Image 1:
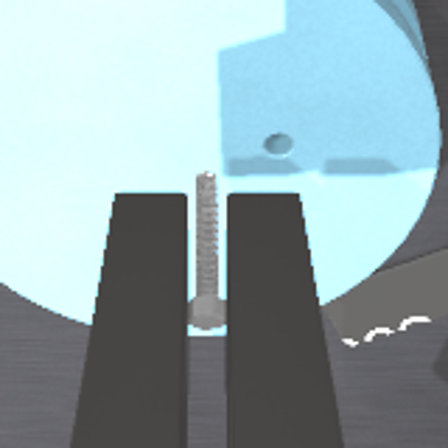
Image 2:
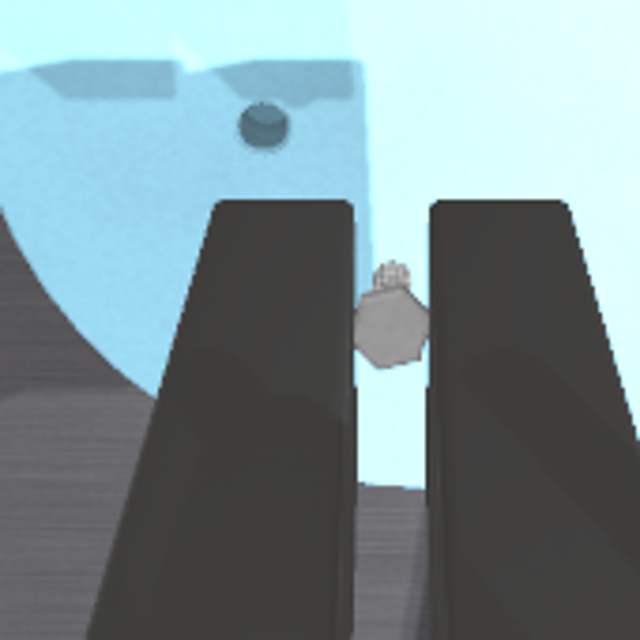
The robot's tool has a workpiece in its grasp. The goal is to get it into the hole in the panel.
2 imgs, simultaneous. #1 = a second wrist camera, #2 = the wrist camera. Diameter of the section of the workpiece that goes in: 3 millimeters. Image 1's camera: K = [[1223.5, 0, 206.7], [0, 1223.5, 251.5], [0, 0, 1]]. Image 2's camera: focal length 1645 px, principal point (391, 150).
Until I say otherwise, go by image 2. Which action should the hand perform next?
Swing the workpiece's back end 2° right and 18° away from the camera, pivoting on its tip. Shift the workpiece 11.2 mm left and 5.5 mm toward the camera. Then push it straight in.
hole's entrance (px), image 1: (278, 146)
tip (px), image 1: (206, 176)
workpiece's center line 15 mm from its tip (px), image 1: (207, 276)
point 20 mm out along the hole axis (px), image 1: (285, 241)
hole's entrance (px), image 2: (262, 127)
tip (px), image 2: (392, 279)
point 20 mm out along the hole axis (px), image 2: (241, 230)
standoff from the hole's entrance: 14.4 mm
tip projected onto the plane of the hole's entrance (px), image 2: (392, 201)
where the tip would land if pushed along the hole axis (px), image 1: (206, 110)
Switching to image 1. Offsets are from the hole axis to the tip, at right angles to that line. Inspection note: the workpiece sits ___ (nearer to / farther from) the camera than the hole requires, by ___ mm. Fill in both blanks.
Nearer to, 7.1 mm
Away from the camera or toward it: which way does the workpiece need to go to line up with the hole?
away
